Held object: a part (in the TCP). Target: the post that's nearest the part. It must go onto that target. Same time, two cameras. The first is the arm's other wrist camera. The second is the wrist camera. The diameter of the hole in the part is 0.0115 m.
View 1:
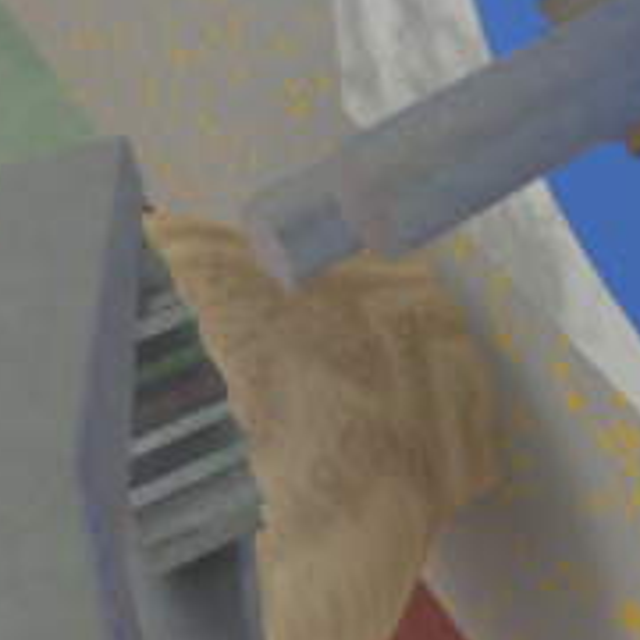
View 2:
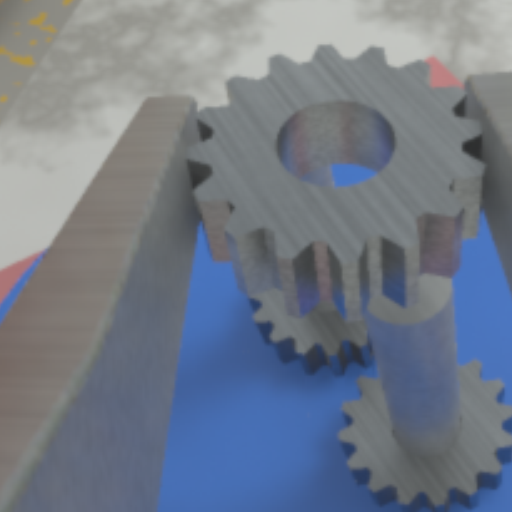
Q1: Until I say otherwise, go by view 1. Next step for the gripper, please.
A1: Swing the part's tail end 6° toward the bottom of the picture, pivoting on its leading end. Move the part 4.9 mm toward the top of the picture and 2.2 mm toward the viewer. Then slide it straight on.
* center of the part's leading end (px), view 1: [189, 370]
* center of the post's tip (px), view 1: [362, 205]
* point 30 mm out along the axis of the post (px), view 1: [53, 380]
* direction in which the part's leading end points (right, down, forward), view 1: [0.89, -0.40, 0.20]
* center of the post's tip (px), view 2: [405, 283]
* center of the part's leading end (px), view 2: [340, 204]
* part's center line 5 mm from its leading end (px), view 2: [338, 173]
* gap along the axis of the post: 19.6 mm
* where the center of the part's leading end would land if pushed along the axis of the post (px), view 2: [361, 293]
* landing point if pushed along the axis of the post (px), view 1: [383, 259]
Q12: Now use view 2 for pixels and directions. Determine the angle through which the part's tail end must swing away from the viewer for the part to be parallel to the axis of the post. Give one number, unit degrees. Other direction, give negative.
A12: -5
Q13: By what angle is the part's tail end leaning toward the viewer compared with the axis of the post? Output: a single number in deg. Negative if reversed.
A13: -5
